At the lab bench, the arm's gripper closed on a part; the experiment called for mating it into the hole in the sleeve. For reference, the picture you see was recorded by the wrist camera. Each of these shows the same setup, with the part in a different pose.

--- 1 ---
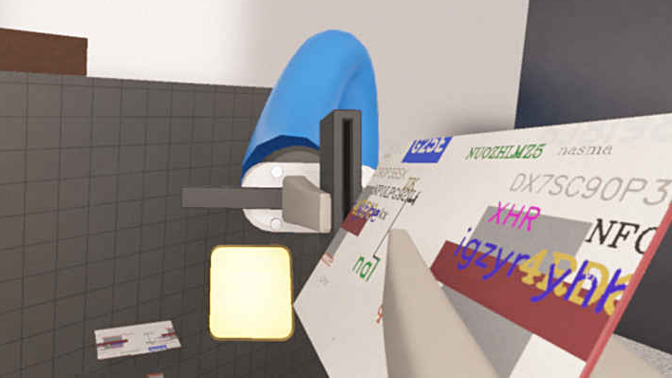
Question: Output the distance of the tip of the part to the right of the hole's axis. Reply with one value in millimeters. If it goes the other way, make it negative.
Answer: -1.3
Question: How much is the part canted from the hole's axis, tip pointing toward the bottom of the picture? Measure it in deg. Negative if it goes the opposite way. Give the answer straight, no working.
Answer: 0.0
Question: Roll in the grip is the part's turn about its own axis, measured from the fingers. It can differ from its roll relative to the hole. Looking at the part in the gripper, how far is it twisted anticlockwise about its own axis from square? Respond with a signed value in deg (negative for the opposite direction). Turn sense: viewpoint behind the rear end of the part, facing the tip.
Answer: -31.9
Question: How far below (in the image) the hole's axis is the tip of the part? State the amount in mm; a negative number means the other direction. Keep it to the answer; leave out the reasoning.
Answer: 2.1
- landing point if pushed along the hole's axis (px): (343, 221)
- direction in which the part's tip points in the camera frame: [-0.05, 0.09, 1.00]

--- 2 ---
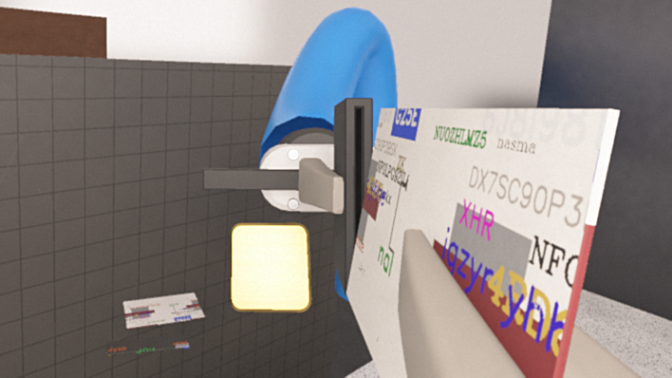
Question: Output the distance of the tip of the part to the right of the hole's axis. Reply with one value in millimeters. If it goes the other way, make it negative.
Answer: 0.0
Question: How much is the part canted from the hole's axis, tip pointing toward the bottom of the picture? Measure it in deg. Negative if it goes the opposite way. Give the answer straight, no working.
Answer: -3.6
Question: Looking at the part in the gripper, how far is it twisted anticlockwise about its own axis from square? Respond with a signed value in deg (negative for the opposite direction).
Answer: -9.3
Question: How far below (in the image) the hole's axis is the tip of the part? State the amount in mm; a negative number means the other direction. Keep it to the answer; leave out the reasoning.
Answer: 0.0
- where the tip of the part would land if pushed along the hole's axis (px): (358, 196)
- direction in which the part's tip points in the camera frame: [0.07, -0.03, 1.00]

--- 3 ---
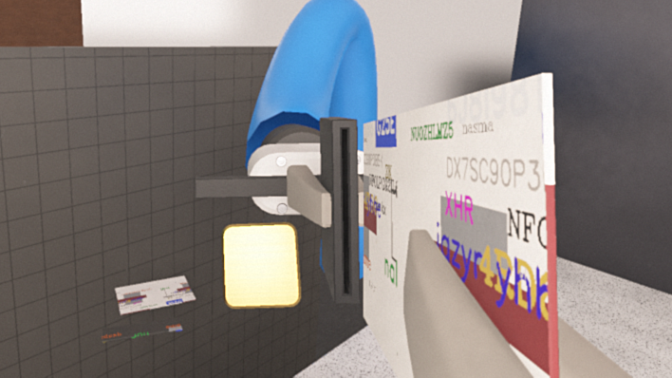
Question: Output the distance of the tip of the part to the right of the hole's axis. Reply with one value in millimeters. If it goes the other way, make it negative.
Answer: 1.9
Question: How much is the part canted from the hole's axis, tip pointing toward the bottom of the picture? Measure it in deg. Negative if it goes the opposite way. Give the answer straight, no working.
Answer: 5.4
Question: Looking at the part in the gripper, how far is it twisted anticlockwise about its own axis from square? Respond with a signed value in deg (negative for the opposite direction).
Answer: 0.0
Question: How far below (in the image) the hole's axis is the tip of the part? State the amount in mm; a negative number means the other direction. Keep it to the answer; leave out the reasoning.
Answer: -3.0
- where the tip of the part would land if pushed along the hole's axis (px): (351, 203)
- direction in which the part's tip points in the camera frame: [0.07, 0.06, 1.00]

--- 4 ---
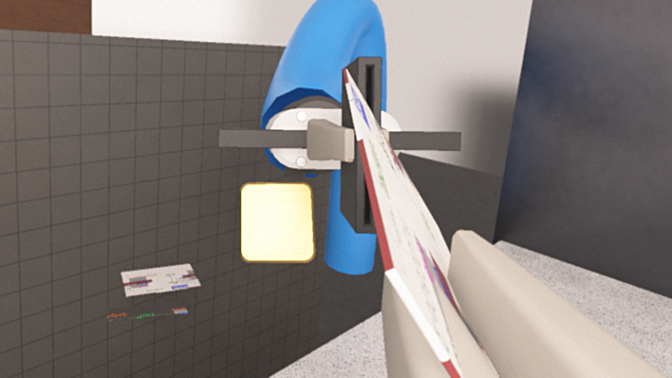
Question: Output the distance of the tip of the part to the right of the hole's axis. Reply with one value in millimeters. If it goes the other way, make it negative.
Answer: 0.0
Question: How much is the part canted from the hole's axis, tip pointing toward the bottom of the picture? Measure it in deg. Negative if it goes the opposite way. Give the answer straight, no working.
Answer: -18.4
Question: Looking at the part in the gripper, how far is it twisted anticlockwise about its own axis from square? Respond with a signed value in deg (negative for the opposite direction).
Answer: 32.3
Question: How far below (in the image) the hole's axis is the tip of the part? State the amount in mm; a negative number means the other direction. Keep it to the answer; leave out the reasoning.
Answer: -0.1
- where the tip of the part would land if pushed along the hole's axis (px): (368, 145)
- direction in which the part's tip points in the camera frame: [0.17, -0.32, 0.93]

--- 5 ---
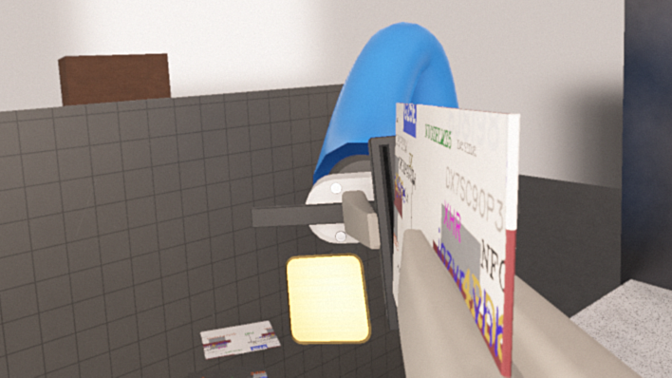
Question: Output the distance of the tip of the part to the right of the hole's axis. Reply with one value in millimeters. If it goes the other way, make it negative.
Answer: -0.1
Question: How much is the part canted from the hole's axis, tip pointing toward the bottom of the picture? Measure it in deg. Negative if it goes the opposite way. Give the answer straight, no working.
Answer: -6.5
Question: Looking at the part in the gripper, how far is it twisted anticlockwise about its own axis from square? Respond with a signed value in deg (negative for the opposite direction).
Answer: 0.6
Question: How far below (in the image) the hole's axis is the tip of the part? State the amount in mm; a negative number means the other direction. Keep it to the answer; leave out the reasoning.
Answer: -12.6
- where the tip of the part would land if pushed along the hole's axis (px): (391, 192)
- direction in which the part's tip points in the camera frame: [0.22, -0.05, 0.98]

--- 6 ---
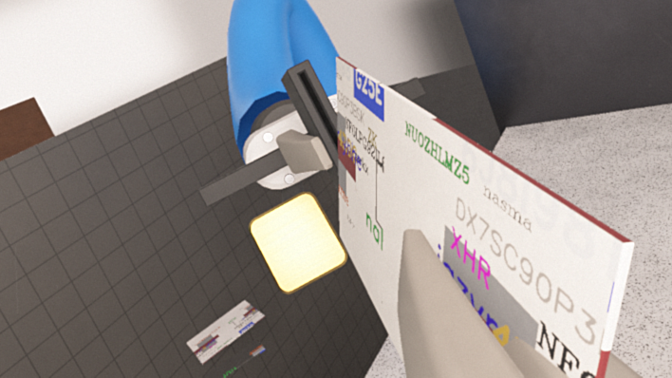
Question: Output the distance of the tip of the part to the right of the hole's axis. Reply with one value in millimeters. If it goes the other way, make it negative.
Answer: -4.5
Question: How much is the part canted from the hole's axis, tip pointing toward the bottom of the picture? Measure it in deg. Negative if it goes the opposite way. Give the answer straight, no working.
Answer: -17.6
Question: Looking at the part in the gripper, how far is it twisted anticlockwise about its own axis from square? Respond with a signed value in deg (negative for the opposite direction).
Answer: 4.6
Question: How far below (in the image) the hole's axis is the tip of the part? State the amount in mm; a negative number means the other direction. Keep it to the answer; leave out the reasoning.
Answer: 0.2
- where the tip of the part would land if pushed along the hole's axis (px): (325, 146)
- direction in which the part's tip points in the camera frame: [-0.07, -0.31, 0.95]
